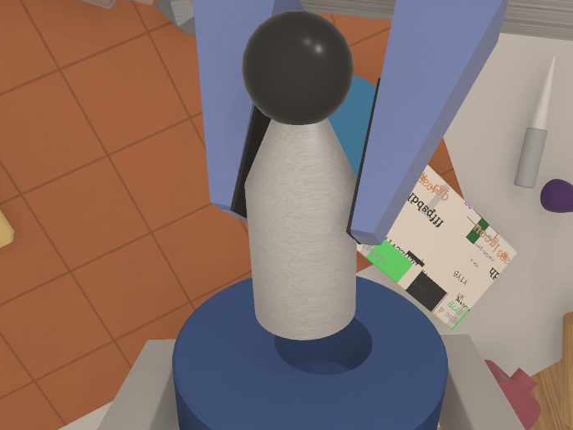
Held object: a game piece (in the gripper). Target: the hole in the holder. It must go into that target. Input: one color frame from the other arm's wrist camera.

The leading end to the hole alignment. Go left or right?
right
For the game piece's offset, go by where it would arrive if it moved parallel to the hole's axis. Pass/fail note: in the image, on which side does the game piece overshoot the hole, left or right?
Left
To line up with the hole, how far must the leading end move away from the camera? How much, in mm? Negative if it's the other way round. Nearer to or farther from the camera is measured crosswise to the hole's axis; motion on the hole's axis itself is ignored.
5
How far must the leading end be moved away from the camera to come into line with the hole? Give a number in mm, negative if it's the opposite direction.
5
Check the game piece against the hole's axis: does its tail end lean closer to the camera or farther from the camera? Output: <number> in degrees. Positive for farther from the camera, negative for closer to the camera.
1
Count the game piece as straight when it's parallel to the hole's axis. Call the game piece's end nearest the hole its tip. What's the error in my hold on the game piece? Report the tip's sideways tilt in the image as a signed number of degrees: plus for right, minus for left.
3°
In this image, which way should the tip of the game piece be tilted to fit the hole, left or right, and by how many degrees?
Left, 3 degrees
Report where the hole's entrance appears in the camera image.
(323, 339)
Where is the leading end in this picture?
(305, 309)
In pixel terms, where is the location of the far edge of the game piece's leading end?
(307, 282)
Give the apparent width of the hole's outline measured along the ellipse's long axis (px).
98
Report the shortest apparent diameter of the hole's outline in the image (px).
65
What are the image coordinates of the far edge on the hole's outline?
(324, 309)
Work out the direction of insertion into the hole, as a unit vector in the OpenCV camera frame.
[-0.05, 0.87, 0.48]
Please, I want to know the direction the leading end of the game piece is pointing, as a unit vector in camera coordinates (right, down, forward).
[0.01, 0.88, 0.47]
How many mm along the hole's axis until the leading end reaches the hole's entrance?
12 mm
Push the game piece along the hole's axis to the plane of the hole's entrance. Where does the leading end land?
(303, 354)
